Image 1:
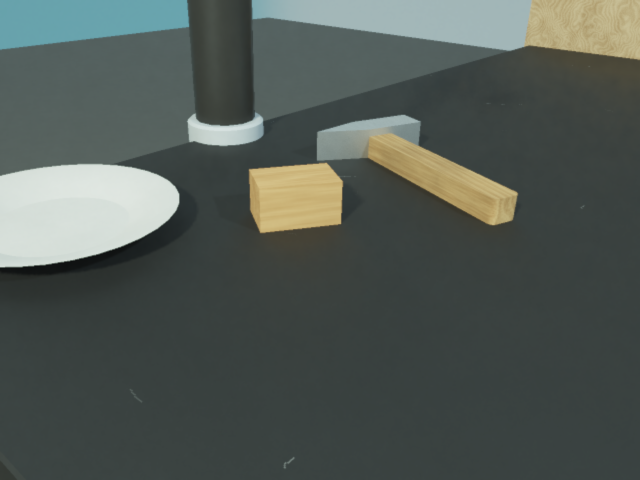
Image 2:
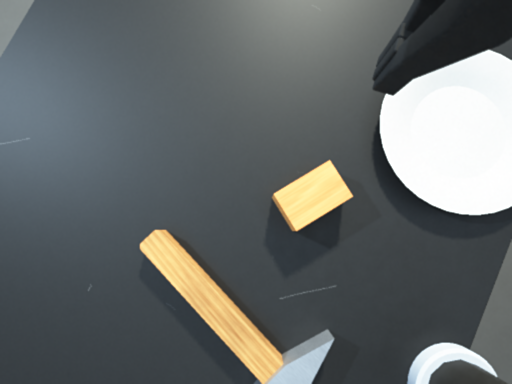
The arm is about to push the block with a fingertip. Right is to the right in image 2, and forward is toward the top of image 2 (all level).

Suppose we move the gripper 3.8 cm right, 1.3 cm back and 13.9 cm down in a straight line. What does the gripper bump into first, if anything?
Nothing
